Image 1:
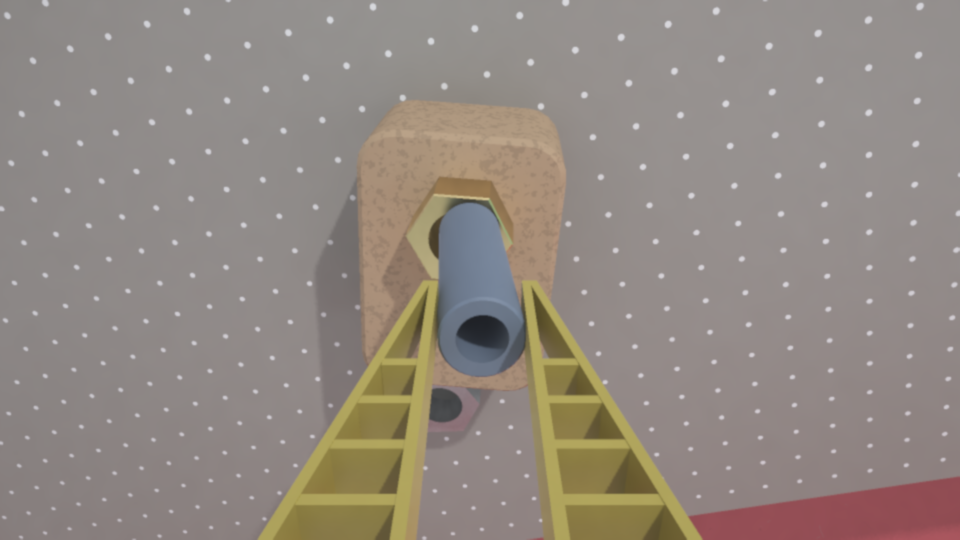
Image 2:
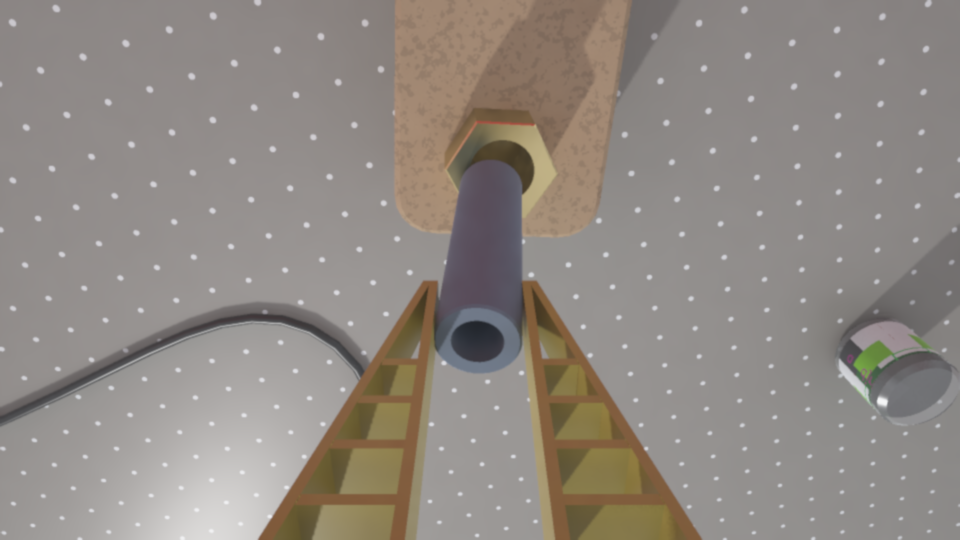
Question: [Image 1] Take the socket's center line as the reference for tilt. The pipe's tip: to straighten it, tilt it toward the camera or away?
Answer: Toward, by 7.0°.

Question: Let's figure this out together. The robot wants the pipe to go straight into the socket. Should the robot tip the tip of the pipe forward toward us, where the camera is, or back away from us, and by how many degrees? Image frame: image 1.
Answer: Forward toward us, 7.0 degrees.

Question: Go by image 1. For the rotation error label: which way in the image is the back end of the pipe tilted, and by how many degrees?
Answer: Right, 4.9°

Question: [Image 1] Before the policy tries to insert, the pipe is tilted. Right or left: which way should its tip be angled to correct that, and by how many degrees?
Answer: Right, 4.9 degrees

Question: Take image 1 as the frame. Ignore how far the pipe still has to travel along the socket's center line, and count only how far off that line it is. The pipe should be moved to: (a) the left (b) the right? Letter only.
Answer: a

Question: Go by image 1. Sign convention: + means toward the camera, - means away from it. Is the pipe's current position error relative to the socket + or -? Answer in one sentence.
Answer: The error is +.

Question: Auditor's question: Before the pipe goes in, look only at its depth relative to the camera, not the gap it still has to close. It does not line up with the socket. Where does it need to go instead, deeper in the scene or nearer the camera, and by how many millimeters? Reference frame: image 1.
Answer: Deeper in the scene, 4.0 mm
